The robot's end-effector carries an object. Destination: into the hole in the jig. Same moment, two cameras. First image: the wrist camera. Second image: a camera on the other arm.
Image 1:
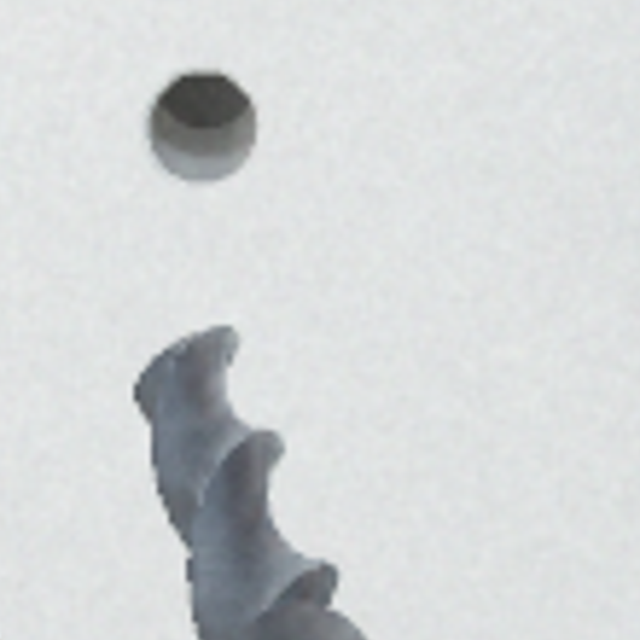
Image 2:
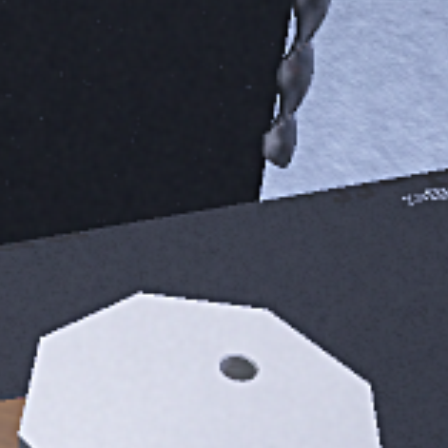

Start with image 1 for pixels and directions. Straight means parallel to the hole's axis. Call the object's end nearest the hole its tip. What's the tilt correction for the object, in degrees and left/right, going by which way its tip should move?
7° right
